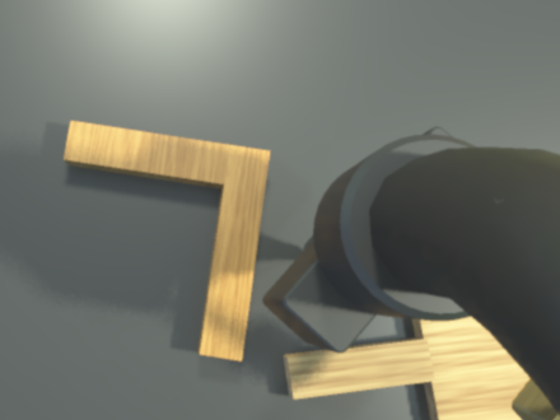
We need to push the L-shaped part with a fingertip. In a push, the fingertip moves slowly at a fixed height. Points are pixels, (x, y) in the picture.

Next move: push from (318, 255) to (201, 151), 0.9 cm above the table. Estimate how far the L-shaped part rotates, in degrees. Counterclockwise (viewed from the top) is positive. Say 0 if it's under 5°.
24
